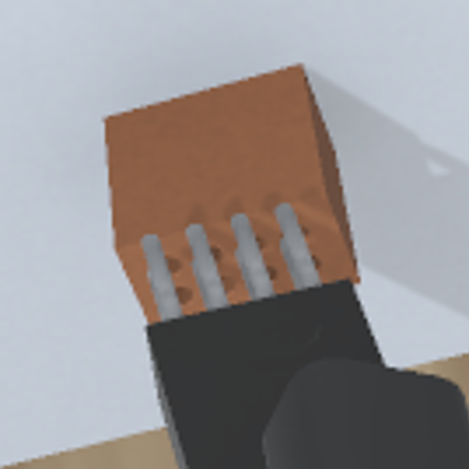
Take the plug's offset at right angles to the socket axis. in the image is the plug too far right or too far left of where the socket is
too far left
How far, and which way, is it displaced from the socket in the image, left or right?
0.9 mm left
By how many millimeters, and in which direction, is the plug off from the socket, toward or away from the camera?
5.0 mm toward the camera
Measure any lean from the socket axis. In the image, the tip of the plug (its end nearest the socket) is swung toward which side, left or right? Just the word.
left
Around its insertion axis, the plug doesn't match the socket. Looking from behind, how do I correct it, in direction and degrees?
Counter-clockwise by 10°
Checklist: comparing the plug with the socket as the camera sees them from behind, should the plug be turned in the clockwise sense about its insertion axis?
No
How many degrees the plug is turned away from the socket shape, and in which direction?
10° clockwise
